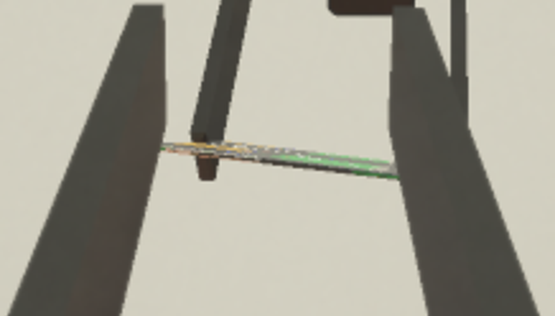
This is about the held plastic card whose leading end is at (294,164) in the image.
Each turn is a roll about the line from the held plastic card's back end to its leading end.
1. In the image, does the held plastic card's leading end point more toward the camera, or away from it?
toward
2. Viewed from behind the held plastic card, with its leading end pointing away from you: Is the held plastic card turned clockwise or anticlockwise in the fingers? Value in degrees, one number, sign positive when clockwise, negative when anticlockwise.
-6
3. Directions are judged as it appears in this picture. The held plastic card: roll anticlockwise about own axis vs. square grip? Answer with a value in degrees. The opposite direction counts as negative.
-6
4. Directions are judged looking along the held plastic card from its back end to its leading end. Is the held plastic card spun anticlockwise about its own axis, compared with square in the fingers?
yes
